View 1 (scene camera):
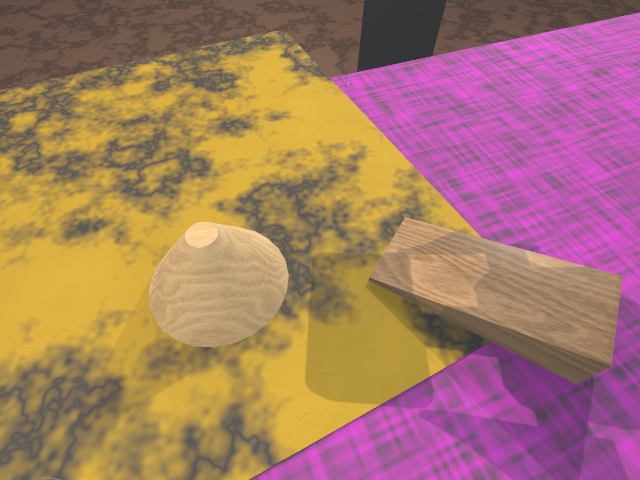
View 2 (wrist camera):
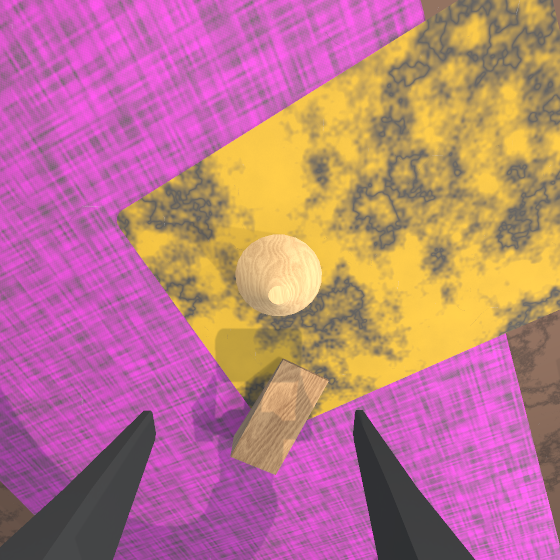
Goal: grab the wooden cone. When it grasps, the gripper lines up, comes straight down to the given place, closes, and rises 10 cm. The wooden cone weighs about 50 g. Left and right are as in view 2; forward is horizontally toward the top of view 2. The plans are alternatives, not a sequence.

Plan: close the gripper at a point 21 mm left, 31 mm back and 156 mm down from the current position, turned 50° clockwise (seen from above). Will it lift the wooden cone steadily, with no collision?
No.

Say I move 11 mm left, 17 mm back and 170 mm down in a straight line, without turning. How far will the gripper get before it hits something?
About 155 mm

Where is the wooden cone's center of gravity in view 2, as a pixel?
[278, 282]

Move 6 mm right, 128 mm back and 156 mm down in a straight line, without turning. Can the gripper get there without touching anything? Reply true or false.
true

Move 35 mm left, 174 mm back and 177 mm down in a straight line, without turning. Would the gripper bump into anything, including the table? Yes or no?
Yes

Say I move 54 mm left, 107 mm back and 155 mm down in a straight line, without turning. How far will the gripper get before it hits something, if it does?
All the way
